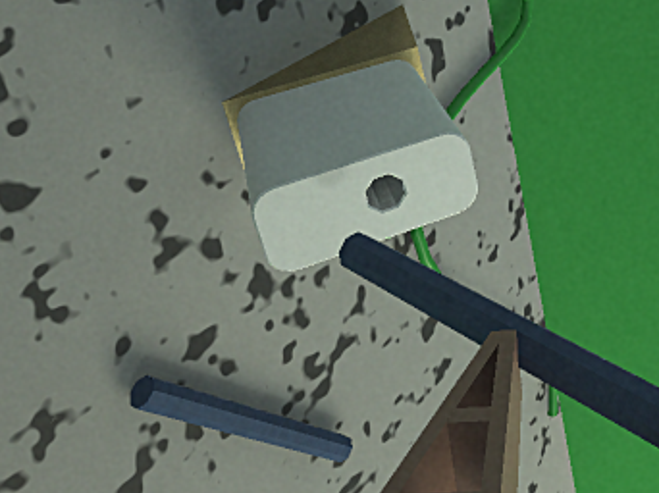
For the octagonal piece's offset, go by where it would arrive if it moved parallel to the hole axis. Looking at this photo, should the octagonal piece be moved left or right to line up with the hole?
It should be moved right.

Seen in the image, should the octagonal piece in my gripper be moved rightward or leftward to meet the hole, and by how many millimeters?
Rightward, 10 mm

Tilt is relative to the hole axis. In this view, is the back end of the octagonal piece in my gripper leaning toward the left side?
No

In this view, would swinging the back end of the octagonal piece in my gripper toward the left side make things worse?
No
